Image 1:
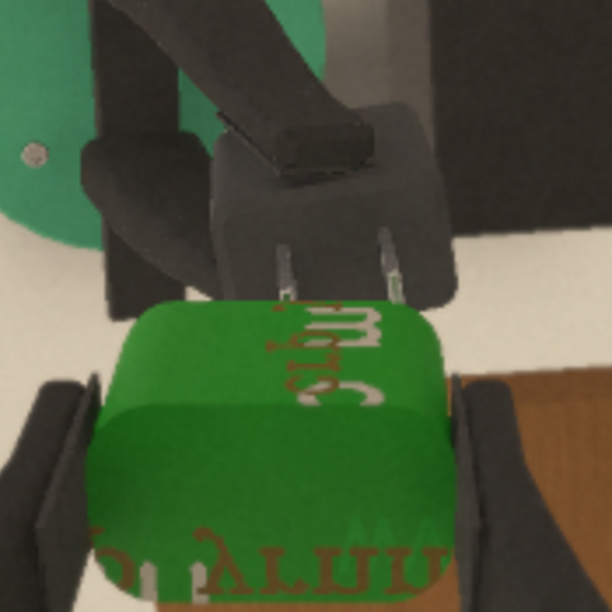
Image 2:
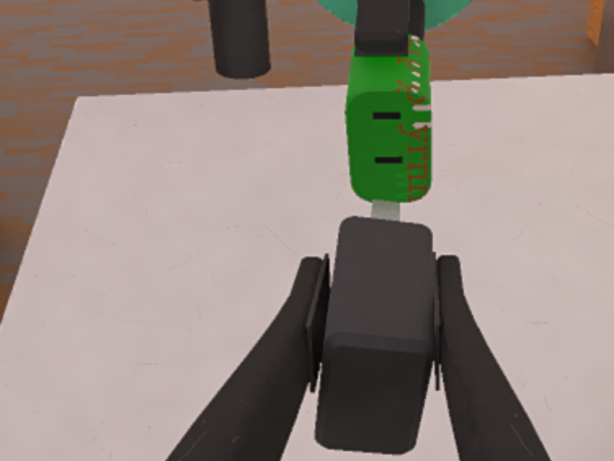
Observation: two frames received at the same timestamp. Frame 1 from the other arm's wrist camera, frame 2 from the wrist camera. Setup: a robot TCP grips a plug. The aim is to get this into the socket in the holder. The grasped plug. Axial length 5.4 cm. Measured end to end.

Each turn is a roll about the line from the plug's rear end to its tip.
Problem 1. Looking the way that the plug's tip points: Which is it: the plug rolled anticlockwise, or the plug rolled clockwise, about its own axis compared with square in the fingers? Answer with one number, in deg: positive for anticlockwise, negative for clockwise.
-9
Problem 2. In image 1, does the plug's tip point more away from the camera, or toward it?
toward
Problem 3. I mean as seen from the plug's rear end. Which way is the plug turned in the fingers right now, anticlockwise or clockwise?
clockwise
